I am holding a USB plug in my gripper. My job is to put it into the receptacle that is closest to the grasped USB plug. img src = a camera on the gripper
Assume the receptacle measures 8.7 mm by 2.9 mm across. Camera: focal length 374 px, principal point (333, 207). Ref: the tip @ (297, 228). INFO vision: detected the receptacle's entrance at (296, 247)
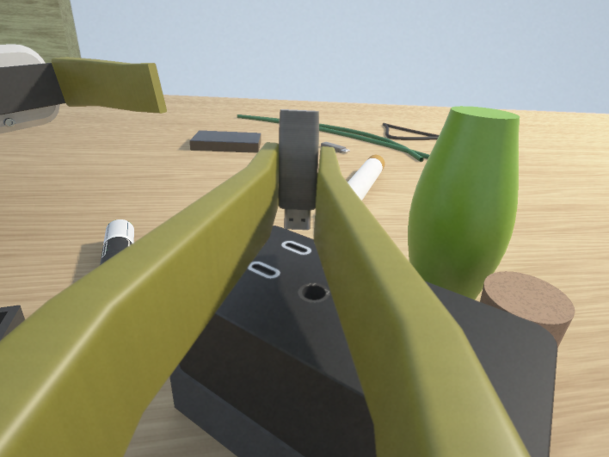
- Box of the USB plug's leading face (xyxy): [284, 226, 310, 230]
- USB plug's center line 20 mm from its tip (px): (298, 165)
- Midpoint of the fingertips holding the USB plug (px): (298, 178)
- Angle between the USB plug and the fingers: 102°
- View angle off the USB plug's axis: 70°
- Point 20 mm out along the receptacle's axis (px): (298, 192)
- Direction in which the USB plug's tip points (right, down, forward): [-0.05, 0.96, 0.29]
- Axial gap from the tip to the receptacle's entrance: 9.3 mm
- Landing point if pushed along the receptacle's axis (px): (296, 254)
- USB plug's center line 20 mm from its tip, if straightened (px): (299, 167)
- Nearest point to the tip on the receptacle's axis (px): (297, 222)
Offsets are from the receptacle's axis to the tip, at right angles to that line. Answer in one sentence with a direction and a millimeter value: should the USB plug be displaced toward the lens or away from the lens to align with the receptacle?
It should be displaced 4.0 mm away from the lens.
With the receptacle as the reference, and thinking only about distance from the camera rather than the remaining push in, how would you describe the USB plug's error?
Closer to the camera than the target
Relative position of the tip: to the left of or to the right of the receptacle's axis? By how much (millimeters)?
0.1 mm right
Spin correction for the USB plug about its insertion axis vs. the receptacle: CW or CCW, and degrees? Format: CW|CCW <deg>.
CW 32
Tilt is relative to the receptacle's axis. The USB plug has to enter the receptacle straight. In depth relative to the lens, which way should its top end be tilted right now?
Toward the lens
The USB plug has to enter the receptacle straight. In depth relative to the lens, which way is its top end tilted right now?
Away from the lens
